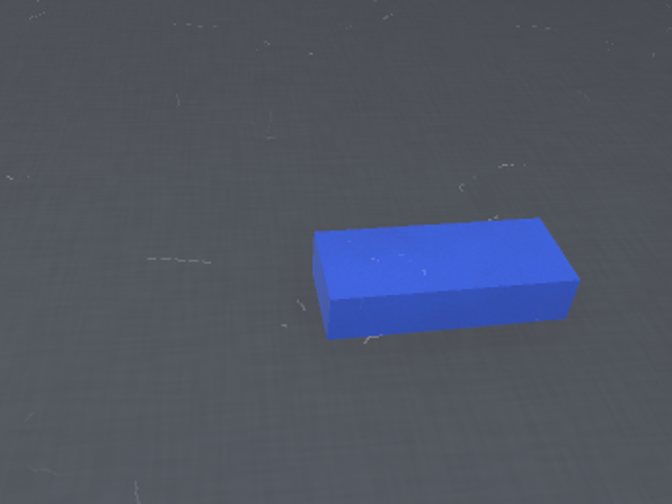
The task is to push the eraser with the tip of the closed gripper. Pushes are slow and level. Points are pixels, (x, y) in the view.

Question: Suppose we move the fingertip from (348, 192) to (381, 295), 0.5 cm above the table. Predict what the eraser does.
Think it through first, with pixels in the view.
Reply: In the view, it goes mostly down.
The center of mass is at (439, 275). Projected to the push's height, it's at (438, 279).
The push's line passes left of the center of mass.
Pushing down, left of the center of mass, turns it counterclockwise.
Answer: It slides, and turns counterclockwise by about 40° (seen from above).
